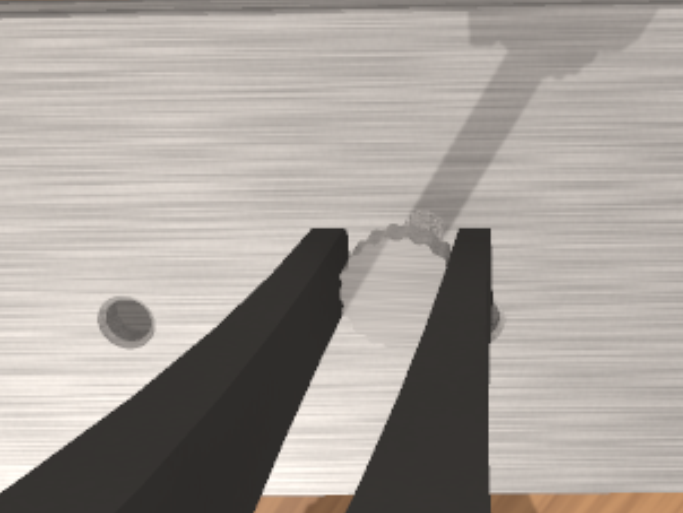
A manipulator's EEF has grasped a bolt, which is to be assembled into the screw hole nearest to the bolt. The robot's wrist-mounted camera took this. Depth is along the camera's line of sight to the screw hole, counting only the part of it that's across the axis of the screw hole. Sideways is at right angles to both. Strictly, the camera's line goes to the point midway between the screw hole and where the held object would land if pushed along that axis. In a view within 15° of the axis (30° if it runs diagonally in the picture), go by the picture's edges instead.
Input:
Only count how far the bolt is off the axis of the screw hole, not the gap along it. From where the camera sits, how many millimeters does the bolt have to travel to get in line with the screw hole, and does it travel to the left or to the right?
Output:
11 mm, to the right
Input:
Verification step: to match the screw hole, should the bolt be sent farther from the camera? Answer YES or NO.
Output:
YES
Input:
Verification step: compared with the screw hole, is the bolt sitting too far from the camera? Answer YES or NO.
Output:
NO
